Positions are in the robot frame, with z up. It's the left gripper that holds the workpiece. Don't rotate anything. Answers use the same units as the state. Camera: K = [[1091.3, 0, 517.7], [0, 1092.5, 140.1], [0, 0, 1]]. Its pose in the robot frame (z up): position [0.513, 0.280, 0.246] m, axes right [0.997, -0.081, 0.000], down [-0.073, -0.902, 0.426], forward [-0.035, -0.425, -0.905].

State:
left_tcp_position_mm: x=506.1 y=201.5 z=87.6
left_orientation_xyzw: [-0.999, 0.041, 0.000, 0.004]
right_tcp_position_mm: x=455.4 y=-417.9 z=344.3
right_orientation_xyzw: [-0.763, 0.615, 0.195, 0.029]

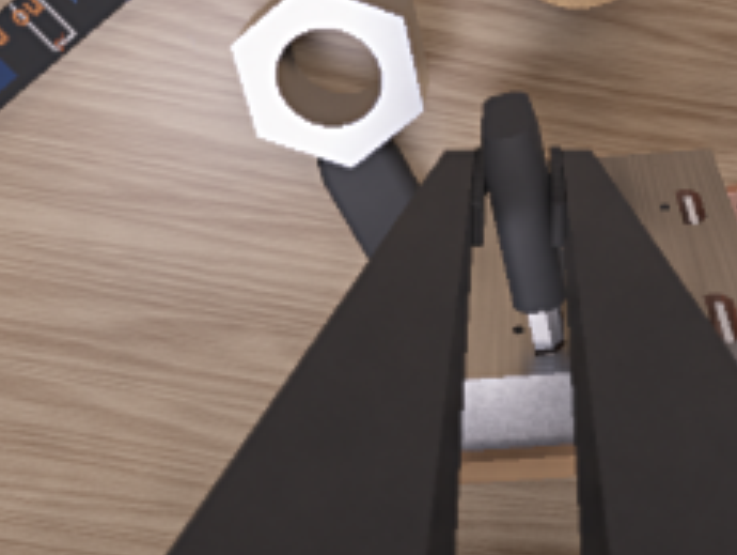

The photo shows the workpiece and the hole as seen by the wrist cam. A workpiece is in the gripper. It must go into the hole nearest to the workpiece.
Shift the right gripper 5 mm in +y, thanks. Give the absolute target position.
x=455.4 y=-412.9 z=344.3
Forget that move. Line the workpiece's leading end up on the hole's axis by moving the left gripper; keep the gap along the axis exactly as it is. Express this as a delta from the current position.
x=0.0 y=0.0 z=-0.8
